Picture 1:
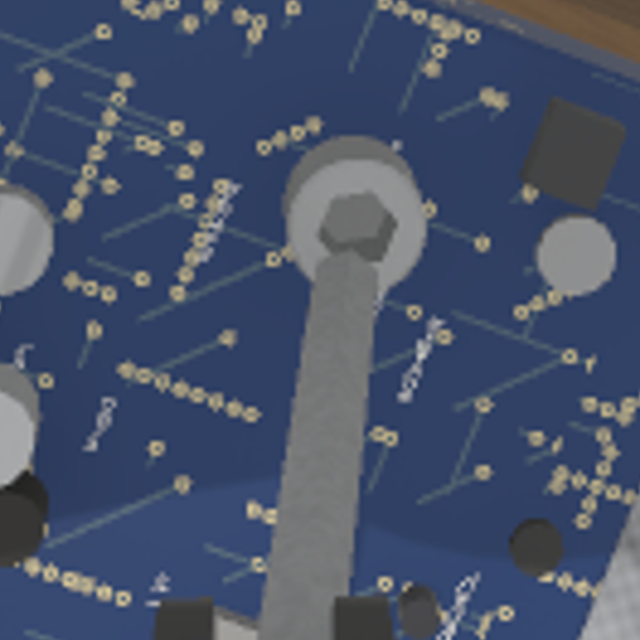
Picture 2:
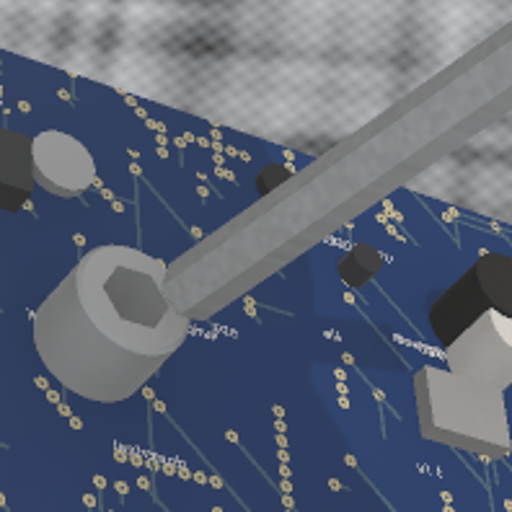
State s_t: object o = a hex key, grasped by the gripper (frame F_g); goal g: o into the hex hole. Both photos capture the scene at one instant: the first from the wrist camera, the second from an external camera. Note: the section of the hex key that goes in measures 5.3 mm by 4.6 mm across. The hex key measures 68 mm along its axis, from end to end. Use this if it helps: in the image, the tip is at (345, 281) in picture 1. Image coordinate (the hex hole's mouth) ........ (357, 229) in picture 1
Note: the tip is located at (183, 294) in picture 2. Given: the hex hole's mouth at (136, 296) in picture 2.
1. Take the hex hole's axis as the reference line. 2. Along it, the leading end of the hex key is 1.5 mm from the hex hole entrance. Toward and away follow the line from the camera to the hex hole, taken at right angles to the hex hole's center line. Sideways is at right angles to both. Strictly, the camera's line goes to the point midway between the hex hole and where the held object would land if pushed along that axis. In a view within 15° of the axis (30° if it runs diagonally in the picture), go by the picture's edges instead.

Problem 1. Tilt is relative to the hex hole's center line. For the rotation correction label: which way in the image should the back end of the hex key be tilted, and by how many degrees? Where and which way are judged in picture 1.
Right, 8°
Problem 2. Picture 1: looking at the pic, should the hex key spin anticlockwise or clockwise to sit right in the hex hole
clockwise
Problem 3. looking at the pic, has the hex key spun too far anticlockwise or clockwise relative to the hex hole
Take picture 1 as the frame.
anticlockwise
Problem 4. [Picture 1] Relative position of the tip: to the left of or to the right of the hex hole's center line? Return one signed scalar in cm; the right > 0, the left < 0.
-0.17
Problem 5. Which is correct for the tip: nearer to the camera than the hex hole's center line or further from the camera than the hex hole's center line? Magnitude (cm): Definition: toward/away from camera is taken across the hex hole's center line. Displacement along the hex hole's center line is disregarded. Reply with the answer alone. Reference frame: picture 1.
further, 0.31 cm
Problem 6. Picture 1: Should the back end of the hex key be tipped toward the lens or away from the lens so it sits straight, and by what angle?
Toward the lens, 6°
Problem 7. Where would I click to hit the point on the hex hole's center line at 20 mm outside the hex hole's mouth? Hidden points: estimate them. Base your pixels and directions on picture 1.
(376, 315)
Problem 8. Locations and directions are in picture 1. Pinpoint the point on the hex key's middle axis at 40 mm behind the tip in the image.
(307, 578)
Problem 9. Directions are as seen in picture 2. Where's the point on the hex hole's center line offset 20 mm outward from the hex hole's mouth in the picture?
(270, 151)
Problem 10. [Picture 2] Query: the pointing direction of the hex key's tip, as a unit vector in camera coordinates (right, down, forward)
[-0.68, 0.50, 0.53]
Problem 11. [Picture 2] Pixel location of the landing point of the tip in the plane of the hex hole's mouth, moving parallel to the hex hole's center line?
(173, 304)
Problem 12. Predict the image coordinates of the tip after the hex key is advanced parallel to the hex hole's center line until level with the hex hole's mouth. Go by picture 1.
(344, 274)
